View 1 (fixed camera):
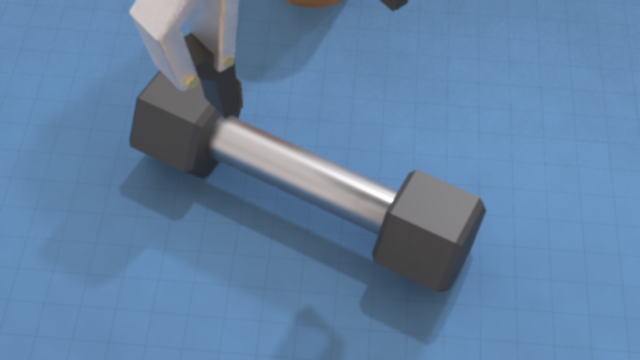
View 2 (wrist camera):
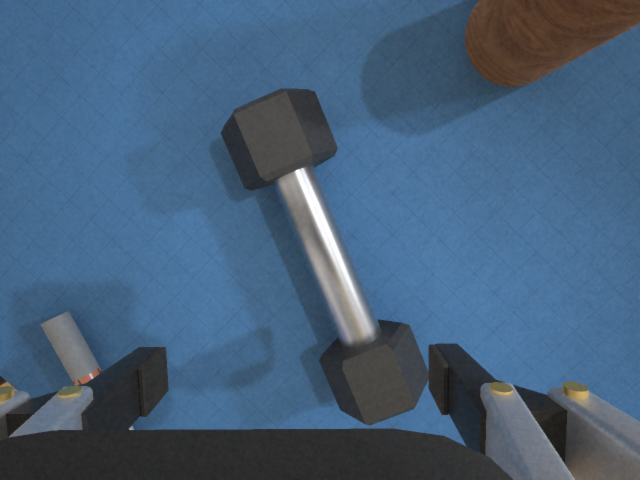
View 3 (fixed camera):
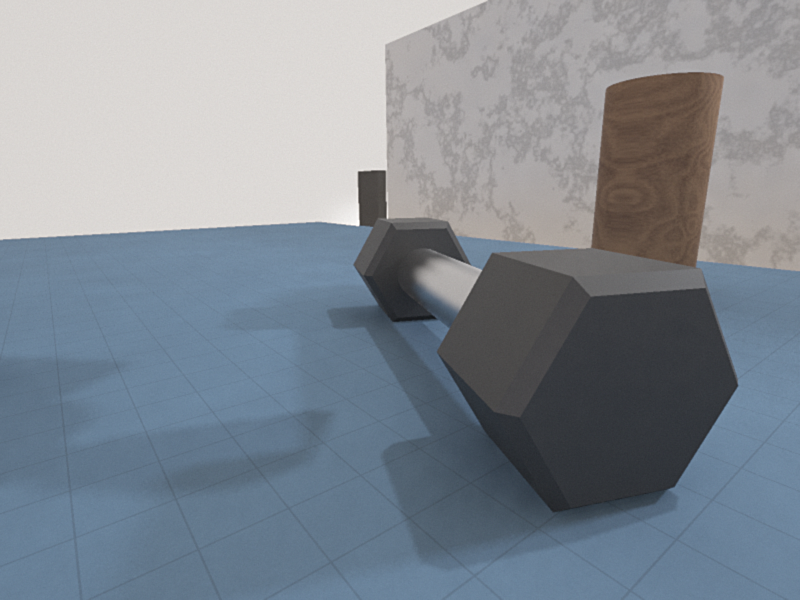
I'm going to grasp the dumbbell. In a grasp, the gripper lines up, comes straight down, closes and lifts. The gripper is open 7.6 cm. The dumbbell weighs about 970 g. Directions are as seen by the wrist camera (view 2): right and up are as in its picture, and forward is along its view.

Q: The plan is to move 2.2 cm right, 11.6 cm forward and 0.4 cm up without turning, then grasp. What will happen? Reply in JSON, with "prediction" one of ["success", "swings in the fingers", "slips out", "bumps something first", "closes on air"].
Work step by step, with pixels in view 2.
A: Open fingertips: (279, 299) and (413, 297)
Their height above the table: 2.1 cm
Way in: clear.
The fingers overlap it by 1.5 cm from their tips.
Width at the pads: 3.0 cm
Once gripped, the pads press on it about 20° from head-on.
Weight: about 970 g
Center of mass: (328, 257), 2.6 cm horizontally from the middle of where it's gripped
That's more twist than the pads can resist.
Answer: {"prediction": "swings in the fingers"}
